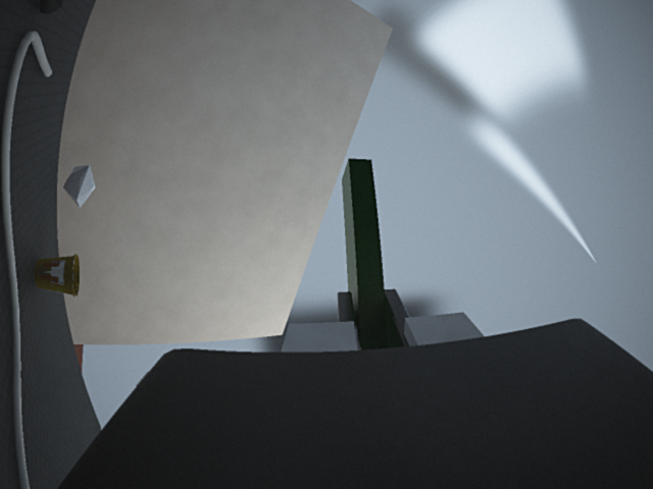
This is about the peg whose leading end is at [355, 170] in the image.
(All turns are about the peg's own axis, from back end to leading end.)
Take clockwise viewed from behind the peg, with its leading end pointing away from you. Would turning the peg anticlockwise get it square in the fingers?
Yes
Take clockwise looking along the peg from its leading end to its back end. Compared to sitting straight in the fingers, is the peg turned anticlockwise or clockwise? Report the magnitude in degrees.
Anticlockwise, 9 deg
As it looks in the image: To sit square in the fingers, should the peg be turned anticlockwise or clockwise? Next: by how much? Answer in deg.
Anticlockwise, 9 deg
